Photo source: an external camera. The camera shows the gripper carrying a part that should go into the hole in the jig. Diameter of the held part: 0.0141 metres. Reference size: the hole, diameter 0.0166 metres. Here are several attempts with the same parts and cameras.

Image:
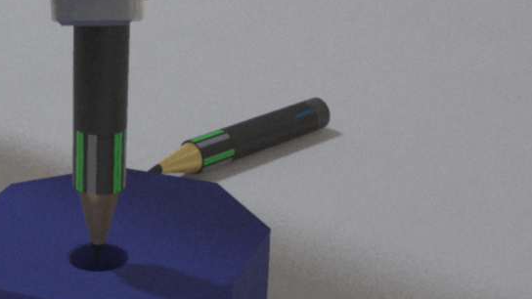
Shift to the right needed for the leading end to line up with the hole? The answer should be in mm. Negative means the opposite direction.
+0.3

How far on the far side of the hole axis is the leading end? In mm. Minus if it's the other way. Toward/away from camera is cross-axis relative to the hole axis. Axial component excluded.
-2.2

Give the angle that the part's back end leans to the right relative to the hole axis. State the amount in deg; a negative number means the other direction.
+2

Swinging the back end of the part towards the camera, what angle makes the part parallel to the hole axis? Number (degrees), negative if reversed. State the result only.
0

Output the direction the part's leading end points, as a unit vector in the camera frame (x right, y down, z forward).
[-0.04, 0.90, 0.44]

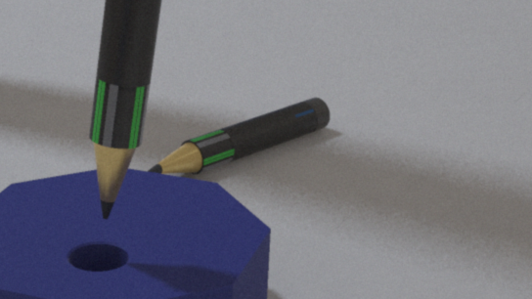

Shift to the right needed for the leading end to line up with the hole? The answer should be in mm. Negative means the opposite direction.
-2.1

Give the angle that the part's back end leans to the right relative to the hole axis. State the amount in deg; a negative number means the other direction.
+8

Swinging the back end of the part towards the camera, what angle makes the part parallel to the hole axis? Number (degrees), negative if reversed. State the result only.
+3

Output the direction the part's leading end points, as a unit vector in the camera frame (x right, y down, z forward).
[-0.13, 0.91, 0.38]

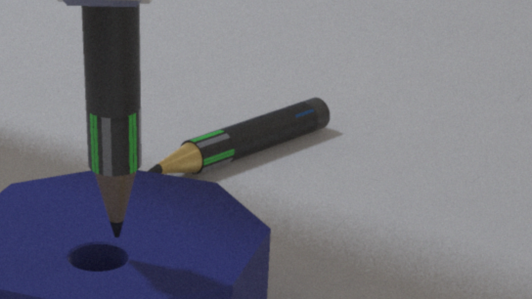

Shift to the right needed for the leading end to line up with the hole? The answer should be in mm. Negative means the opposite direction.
-5.2

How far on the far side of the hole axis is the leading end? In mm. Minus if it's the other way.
-0.5

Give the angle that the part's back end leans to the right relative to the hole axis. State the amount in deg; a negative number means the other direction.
-1

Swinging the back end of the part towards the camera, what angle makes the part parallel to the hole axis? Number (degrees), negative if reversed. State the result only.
-6

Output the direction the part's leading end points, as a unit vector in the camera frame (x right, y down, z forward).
[0.01, 0.85, 0.52]

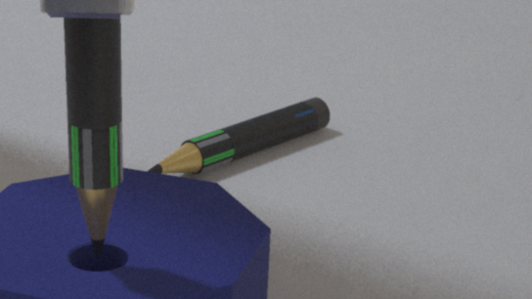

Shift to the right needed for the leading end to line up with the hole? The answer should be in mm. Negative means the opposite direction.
+0.1

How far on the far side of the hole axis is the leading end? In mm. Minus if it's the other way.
-3.8

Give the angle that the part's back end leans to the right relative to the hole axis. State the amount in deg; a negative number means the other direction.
0

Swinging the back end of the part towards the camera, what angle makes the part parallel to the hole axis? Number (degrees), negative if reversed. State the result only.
0

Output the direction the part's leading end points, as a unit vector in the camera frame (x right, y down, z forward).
[0.00, 0.90, 0.44]
